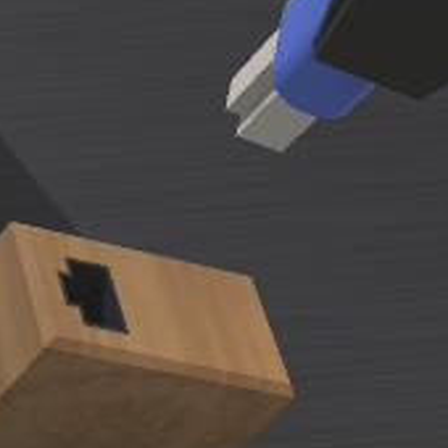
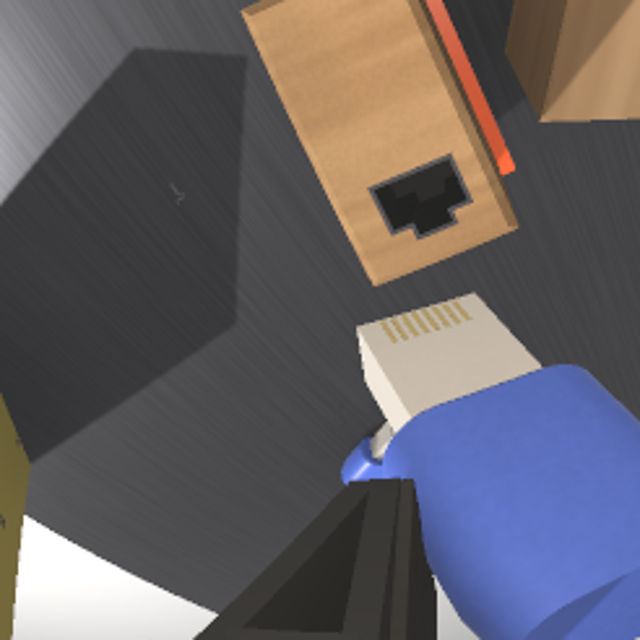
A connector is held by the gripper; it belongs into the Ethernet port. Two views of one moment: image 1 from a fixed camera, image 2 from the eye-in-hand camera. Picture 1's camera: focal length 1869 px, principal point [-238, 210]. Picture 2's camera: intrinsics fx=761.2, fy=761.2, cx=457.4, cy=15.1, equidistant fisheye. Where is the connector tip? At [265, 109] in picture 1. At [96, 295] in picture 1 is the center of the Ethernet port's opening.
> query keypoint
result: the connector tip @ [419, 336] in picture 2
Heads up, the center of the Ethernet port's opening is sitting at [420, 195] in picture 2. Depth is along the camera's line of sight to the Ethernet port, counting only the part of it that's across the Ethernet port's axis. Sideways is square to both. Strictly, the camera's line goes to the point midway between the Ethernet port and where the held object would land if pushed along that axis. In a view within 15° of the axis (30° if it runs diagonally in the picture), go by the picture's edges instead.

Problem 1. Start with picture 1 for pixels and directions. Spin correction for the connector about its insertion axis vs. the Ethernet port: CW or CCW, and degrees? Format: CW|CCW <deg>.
CCW 18
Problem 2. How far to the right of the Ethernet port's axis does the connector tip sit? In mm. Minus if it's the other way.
0.0
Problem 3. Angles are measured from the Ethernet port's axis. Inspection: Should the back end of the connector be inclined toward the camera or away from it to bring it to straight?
The back end should be inclined 23° away from the camera.
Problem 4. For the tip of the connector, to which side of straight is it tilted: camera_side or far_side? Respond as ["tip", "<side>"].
["tip", "far_side"]
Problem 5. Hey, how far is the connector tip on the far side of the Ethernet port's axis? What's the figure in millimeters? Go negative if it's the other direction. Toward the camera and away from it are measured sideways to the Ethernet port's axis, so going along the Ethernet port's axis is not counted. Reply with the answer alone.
0.0
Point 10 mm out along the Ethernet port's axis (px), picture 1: [133, 254]
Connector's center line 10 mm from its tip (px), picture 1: [298, 75]
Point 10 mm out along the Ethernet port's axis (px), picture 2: [420, 218]
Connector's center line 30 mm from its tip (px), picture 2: [594, 565]
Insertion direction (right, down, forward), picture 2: [-0.04, -0.09, 1.00]
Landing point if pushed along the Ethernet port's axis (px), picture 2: [420, 195]
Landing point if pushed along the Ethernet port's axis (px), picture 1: [96, 295]
